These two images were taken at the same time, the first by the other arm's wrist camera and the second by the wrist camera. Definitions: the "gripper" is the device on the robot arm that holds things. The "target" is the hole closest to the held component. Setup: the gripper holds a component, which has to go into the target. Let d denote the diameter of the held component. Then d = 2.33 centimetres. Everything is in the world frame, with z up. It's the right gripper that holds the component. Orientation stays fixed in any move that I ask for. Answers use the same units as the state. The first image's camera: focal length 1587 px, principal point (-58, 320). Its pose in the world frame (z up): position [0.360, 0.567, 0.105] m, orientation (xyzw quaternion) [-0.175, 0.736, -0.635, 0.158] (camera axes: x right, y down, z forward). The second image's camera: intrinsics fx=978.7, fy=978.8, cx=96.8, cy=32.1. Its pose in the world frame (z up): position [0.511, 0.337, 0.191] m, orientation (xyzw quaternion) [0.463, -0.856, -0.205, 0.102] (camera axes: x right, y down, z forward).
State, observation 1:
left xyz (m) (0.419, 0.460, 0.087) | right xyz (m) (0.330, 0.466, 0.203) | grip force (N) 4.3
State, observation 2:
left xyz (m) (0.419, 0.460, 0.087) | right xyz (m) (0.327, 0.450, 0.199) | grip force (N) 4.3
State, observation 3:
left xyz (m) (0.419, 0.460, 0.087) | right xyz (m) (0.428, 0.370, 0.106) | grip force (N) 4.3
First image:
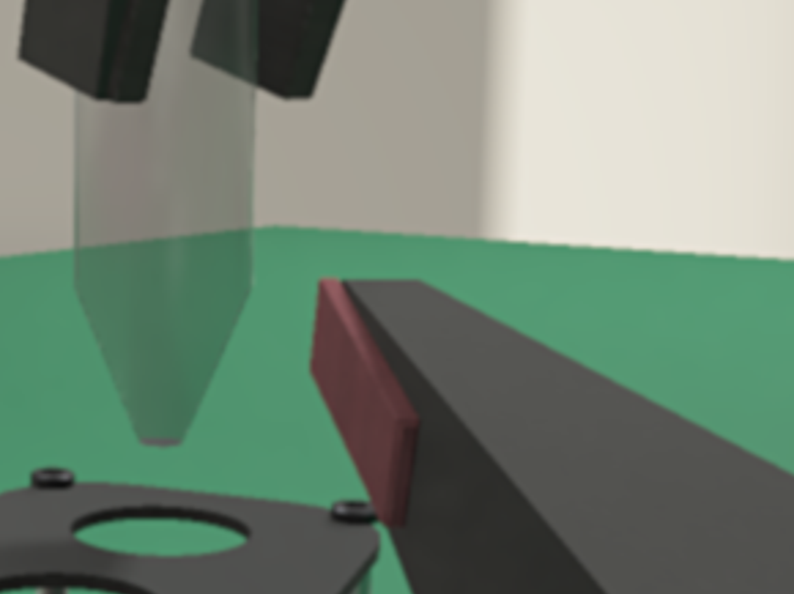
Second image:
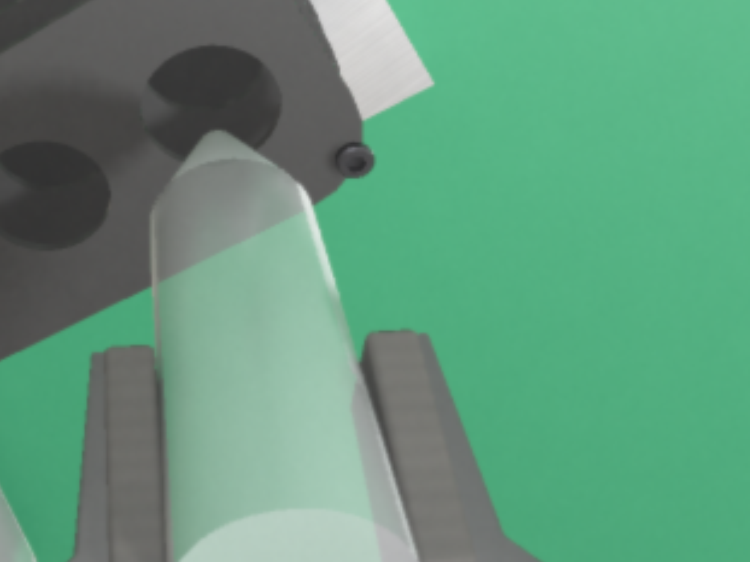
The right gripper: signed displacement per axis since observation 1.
(0.098, -0.096, -0.097)
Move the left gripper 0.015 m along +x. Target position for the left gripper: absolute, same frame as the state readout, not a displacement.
(0.434, 0.460, 0.087)
